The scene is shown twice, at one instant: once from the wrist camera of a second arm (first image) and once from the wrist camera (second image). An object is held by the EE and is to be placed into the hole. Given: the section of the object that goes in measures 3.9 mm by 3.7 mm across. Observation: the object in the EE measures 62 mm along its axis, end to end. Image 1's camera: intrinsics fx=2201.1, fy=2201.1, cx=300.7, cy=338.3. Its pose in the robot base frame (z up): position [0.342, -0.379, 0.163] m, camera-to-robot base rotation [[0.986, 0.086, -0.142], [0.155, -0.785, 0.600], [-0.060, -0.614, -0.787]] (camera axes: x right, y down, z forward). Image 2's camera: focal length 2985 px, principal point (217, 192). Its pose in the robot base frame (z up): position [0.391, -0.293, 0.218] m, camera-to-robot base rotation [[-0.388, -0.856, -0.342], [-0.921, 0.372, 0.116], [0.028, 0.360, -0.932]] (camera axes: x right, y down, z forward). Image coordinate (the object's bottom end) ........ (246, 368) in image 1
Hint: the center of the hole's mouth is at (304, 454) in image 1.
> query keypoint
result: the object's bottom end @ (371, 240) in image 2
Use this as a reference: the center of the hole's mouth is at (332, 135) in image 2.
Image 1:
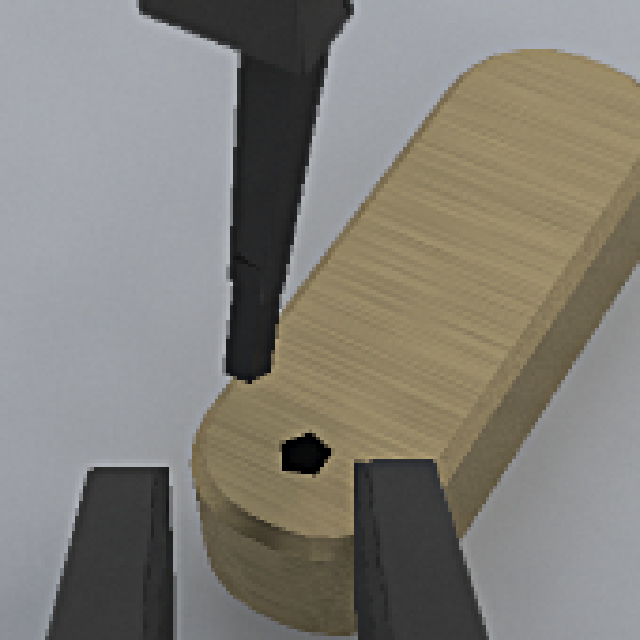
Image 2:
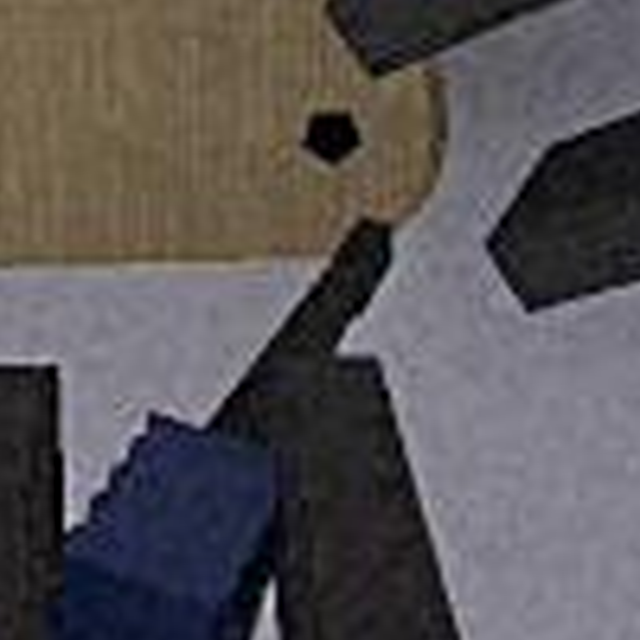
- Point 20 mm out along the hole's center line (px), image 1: (289, 303)
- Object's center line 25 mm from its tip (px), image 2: (287, 379)
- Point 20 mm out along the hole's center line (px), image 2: (351, 238)
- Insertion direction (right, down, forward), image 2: [-0.03, -0.36, 0.93]
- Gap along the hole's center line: 12 mm
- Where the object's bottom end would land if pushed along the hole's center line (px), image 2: (359, 178)
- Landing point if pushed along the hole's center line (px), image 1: (257, 455)
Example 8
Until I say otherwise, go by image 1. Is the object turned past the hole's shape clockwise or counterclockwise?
clockwise
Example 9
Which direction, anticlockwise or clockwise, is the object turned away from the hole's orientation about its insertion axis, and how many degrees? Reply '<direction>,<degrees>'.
clockwise,15
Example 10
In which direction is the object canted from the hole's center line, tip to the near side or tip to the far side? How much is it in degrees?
13 degrees to the near side
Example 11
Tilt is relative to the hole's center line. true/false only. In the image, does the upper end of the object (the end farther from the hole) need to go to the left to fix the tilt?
true
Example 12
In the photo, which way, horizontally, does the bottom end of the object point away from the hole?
Left
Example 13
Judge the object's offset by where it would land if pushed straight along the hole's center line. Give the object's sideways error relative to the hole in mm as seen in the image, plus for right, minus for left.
-4 mm
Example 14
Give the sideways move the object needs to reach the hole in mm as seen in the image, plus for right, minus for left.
+4 mm
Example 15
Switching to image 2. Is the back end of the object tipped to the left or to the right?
left
